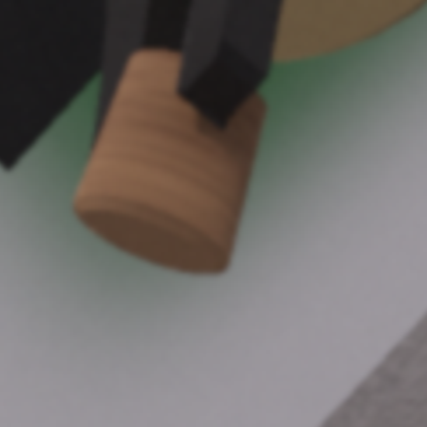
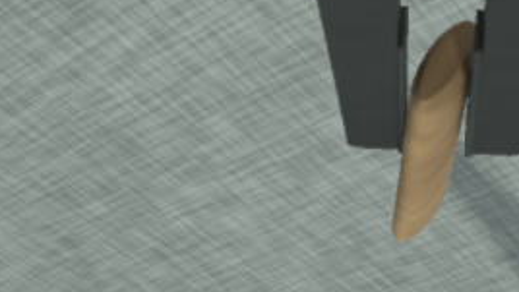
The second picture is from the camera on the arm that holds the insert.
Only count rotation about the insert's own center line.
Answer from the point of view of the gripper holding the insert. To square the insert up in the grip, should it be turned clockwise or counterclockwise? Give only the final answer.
Counterclockwise
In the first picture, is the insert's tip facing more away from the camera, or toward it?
Toward
